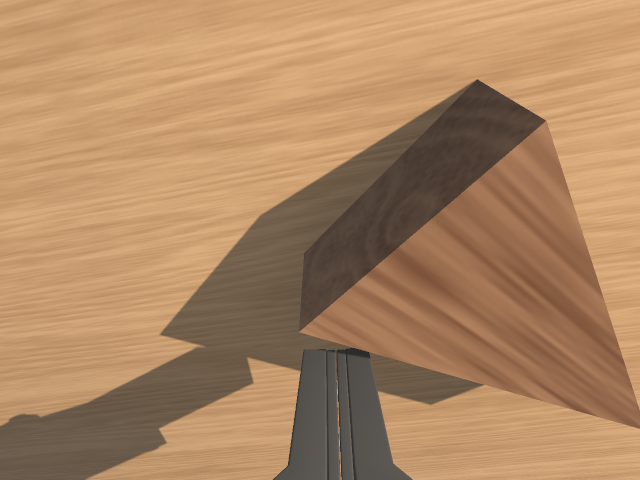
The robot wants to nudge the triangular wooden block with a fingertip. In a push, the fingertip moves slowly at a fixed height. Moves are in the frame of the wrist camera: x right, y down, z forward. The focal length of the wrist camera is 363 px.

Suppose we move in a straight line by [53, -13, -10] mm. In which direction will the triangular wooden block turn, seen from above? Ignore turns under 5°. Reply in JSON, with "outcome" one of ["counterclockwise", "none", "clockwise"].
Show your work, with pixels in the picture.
The push goes from [336, 374] to [555, 334].
In the picture, it goes mostly right.
The center of mass is at [482, 282]. Projected to the push's height, it's at [495, 306].
The push's line passes below the center of mass.
Pushing right, below the center of mass, turns it counterclockwise.
Answer: {"outcome": "counterclockwise"}
